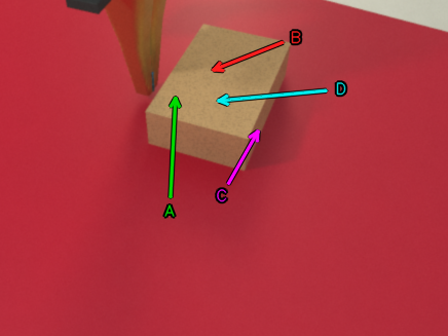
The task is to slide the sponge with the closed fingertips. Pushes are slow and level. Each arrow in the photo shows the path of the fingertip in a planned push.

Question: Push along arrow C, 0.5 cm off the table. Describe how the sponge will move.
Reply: It slides, and turns counterclockwise by about 25° (seen from above).
